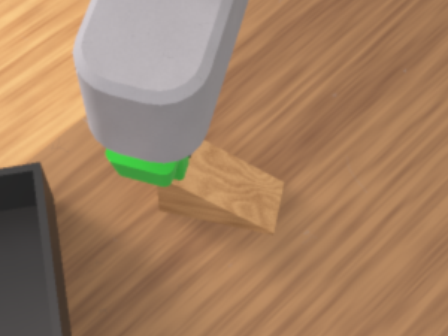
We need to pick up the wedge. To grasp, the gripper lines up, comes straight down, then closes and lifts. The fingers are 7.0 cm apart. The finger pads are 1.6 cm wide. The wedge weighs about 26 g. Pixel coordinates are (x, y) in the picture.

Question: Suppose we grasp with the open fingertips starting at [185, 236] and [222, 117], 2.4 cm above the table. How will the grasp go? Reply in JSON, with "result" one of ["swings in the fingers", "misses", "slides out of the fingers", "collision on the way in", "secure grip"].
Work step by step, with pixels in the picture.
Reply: Way in: clear.
The fingers overlap it by 1.1 cm from their tips.
Width at the pads: 3.0 cm
Once gripped, the pads press on it head-on.
Weight: about 26 g
Center of mass: [206, 182], 0.1 cm horizontally from the middle of where it's gripped
The pads can hold that.
Answer: {"result": "secure grip"}
